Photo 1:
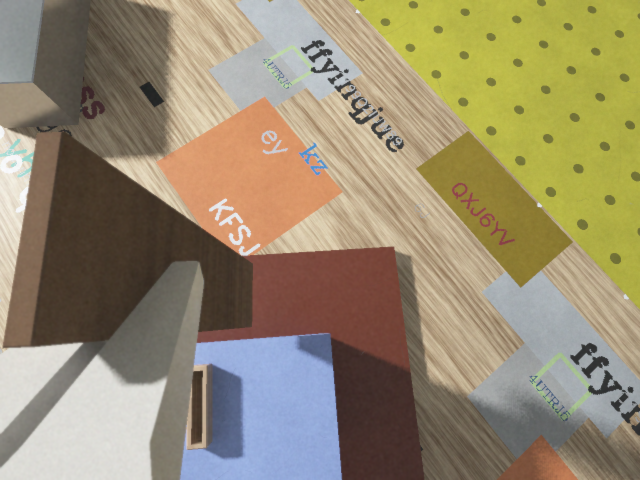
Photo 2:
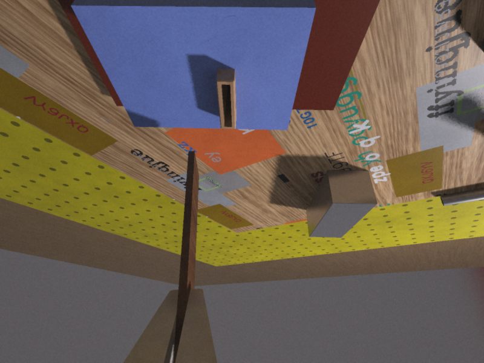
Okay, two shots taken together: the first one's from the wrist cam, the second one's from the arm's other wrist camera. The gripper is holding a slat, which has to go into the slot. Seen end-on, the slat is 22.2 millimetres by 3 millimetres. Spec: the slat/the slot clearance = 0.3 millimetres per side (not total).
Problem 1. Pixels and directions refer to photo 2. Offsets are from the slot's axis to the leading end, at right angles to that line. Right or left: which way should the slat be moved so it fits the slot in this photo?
right

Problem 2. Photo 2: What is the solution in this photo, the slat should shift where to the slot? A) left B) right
B

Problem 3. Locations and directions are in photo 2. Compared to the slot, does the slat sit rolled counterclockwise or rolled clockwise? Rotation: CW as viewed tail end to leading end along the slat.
Clockwise
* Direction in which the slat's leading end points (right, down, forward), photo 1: [0.04, 0.22, 0.97]
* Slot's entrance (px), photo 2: (226, 107)
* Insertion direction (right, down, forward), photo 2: [0.04, -0.86, 0.51]
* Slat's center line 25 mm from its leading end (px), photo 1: (228, 288)
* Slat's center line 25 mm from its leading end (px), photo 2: (191, 207)

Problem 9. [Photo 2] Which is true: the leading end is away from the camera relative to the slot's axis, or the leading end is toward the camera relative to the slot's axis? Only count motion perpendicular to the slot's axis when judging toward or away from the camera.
Away

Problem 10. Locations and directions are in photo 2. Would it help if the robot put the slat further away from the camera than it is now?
No
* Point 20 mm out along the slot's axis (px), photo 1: (176, 421)
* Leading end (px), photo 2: (194, 164)
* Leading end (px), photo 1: (248, 294)

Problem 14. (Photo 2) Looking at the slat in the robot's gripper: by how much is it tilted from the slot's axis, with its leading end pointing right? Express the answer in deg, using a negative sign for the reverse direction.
-4

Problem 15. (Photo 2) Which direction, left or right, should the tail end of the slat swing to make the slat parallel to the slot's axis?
Left
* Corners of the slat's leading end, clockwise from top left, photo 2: (188, 150), (194, 150), (199, 175), (193, 175)
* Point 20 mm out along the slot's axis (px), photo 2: (223, 146)
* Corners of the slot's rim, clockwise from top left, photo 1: (192, 371), (202, 370), (202, 443), (190, 444)
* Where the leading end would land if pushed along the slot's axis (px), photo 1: (250, 296)
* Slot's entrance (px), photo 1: (197, 406)

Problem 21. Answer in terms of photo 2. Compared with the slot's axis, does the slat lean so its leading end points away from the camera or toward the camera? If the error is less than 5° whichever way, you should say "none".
none
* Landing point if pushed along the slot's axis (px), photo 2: (195, 157)

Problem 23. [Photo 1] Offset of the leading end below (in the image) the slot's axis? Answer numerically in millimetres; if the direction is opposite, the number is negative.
-37.1
